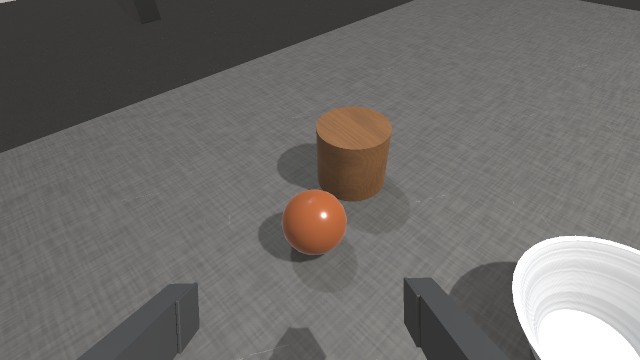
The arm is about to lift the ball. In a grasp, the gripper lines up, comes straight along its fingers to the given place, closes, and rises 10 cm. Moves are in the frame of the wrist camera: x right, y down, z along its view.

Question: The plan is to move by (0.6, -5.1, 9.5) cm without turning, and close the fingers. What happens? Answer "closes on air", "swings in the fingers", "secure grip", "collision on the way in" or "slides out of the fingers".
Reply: slides out of the fingers

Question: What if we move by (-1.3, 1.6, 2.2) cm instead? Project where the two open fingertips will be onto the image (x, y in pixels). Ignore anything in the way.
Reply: (189, 320) and (367, 316)

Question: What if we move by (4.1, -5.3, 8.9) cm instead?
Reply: (300, 184) and (429, 181)
